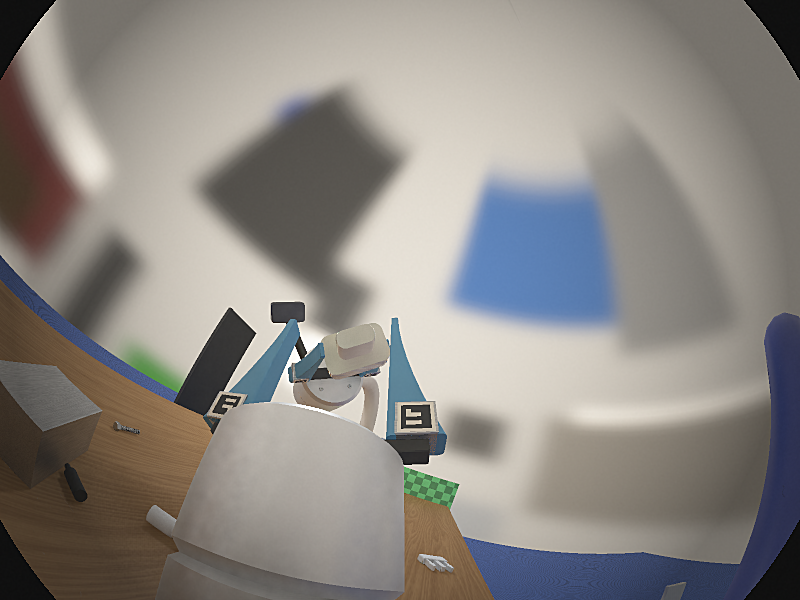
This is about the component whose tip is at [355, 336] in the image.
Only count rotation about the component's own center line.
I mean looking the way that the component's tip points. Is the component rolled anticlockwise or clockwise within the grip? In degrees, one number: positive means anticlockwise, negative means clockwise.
-8

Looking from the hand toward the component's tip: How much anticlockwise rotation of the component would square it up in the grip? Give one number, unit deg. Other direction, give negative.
8

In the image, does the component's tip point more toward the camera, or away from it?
toward

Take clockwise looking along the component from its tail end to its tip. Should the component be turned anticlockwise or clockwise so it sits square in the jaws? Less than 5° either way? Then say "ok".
anticlockwise
